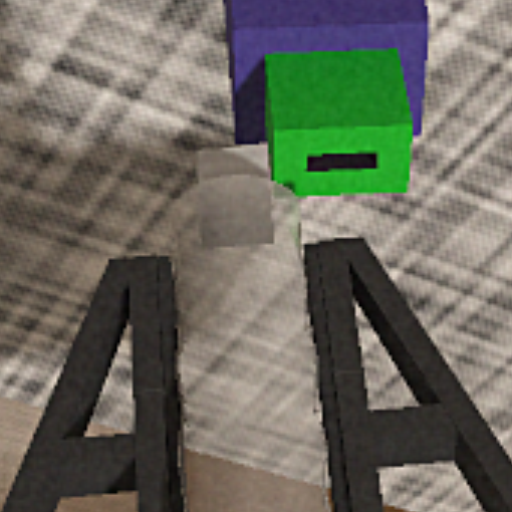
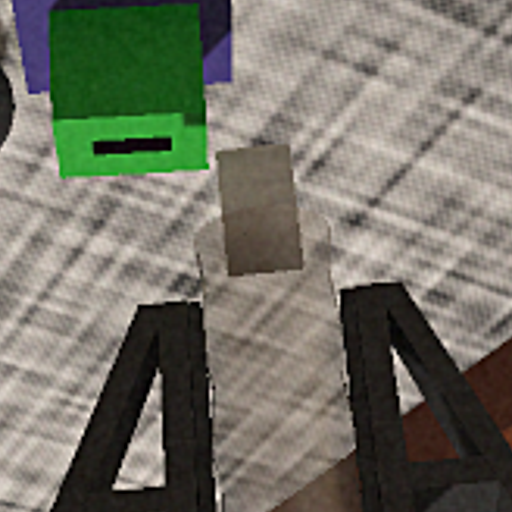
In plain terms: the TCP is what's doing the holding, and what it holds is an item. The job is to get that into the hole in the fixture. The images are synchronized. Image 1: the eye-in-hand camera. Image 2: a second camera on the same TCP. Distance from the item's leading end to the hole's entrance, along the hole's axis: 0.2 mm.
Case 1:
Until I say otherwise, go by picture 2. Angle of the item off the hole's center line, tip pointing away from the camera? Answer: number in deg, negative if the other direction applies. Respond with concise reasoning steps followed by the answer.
If it were straight, the item would be seen about 54° from end-on
It's seen about 55° from end-on
Its back end leans 55 - 54 = 1° away from the camera, so its tip points toward the camera
Answer: -1
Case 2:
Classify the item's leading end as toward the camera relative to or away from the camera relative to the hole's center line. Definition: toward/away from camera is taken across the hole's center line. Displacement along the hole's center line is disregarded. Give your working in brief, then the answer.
Picture 2: tip at (252, 152), hole at (132, 145)
Picture 1: tip at (232, 154), hole at (342, 161)
Let g be the gap along the axis, d the offset away from picture 2's camera, and s the offset to the right in picture 2
s ≈ 10.2 mm
In picture 2 it looks 1.0 mm out along the axis: 0.8 g + 0.6 d - 0.02 s = 1.0
In picture 1 it looks -2.3 mm out along the axis: 0.65 g - 0.75 d - 0.1 s = -2.3
Solving: g = 0.1 mm, d = 1.8 mm
Answer: Away
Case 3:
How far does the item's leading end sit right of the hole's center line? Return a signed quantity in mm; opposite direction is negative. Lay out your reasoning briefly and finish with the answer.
Tip at (252, 152), hole at (132, 145)
Gap along the axis ≈ 0.2 mm
Pushed straight in, it lands at (252, 150)
Its miss has a component of 120.0 px right
Scale that way ≈ 11.73 px/mm
Offset = 120.0 / 11.73 = 10.2 mm
Answer: 10.2
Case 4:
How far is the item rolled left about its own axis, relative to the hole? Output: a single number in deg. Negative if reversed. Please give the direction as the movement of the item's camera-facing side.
3
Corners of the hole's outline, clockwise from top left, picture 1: (306, 155), (378, 151), (377, 168), (306, 171)
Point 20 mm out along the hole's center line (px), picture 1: (366, 313)
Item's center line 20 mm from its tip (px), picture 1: (242, 305)
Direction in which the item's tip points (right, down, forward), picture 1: [-0.08, -0.70, 0.71]
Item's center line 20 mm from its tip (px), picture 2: (275, 356)
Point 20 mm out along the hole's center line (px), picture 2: (143, 350)
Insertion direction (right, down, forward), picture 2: [-0.10, -0.87, 0.48]
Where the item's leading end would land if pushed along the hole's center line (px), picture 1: (232, 153)
